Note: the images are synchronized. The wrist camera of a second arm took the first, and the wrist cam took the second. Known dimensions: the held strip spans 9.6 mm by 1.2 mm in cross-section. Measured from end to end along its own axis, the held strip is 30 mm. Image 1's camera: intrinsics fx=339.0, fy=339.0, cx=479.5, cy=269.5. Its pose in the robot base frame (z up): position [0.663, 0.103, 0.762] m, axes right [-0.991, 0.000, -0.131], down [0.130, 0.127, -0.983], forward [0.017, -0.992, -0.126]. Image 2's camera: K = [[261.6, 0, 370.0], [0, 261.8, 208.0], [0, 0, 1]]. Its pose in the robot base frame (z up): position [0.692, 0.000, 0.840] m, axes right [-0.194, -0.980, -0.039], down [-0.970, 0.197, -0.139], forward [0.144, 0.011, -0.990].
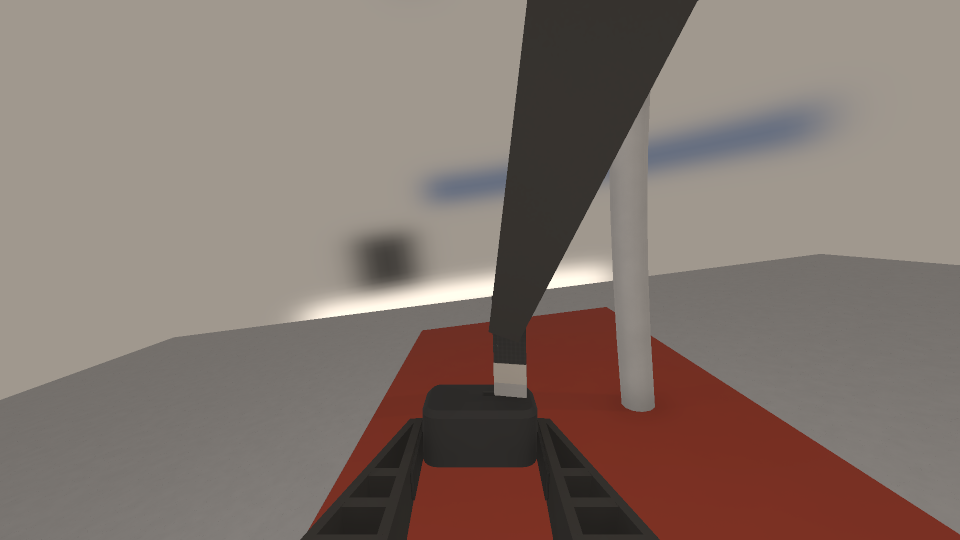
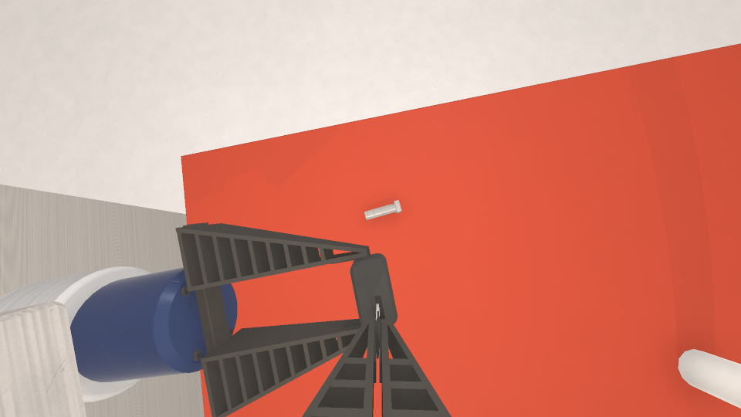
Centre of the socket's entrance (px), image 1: (501, 393)
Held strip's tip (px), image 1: (510, 395)
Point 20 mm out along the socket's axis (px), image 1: (502, 329)
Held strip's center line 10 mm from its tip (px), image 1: (509, 363)
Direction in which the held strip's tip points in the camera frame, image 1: [0.03, 0.99, 0.12]
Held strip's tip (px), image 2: (377, 314)
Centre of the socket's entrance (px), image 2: (379, 307)
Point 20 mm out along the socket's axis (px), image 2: (380, 326)
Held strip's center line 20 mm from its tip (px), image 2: (377, 332)
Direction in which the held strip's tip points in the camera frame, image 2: [0.01, 0.04, 1.00]
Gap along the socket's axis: 0 mm
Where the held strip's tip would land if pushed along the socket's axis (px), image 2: (377, 313)
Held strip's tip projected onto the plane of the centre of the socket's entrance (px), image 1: (510, 396)
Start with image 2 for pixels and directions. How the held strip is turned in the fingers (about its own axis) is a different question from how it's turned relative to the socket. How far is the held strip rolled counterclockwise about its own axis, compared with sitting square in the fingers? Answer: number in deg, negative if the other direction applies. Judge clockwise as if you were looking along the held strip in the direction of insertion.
-2
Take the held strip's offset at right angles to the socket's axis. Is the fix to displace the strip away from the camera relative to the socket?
No
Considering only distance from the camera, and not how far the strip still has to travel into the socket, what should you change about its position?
Move it closer to the camera
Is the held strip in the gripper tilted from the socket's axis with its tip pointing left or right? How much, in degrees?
1° left
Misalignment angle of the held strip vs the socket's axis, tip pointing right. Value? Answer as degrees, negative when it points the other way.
-1
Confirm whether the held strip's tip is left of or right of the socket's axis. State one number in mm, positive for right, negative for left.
-1
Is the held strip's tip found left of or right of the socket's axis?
Left
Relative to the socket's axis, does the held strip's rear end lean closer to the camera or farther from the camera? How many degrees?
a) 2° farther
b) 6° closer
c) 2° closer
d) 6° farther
c
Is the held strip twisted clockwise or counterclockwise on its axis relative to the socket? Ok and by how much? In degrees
14° clockwise
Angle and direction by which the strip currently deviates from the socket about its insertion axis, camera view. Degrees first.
14° clockwise
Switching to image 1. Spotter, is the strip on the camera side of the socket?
Yes
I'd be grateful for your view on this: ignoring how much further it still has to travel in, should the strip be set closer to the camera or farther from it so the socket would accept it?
farther
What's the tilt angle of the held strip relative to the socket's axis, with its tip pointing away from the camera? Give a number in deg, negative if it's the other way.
-1
